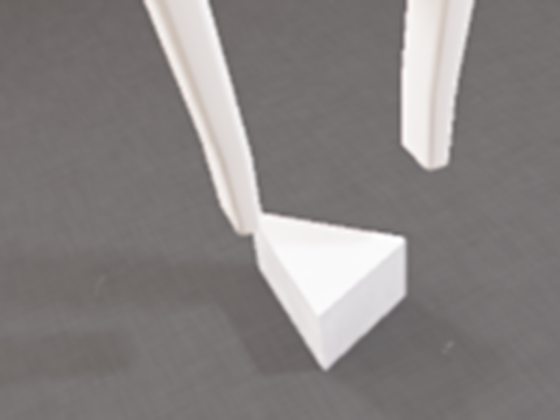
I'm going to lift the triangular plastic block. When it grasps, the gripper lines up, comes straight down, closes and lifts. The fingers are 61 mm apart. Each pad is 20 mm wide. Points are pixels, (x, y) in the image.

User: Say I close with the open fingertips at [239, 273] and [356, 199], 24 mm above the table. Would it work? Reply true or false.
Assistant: true
